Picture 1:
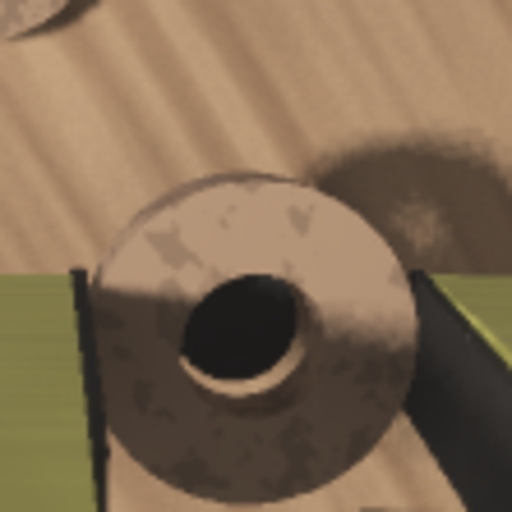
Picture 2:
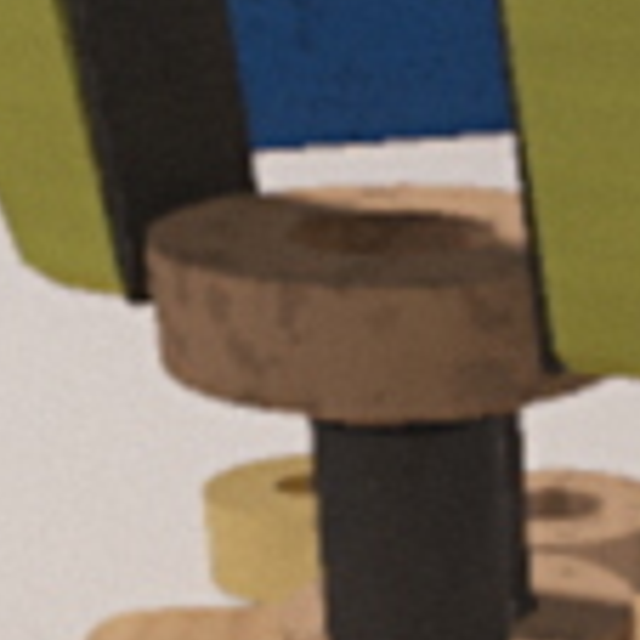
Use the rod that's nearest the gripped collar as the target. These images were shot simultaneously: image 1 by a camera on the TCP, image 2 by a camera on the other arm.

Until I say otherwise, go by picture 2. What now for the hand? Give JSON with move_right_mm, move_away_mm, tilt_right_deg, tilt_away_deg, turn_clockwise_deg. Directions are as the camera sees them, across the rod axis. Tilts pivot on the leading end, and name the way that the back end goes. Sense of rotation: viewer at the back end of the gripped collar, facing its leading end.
{"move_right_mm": -0.1, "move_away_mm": -0.1, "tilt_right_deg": 0, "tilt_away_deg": 0, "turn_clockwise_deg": 0}
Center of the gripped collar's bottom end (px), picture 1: (241, 327)
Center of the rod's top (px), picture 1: (235, 321)
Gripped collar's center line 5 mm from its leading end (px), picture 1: (250, 340)
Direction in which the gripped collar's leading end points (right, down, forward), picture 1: [0.00, -0.22, 0.97]
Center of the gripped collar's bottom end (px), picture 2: (402, 356)
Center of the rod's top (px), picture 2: (404, 407)
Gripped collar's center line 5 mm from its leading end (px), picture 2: (397, 274)
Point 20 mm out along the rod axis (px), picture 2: (381, 74)
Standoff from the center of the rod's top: 3.2 mm
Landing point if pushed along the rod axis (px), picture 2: (406, 407)
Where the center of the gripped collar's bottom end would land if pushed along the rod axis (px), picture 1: (235, 319)
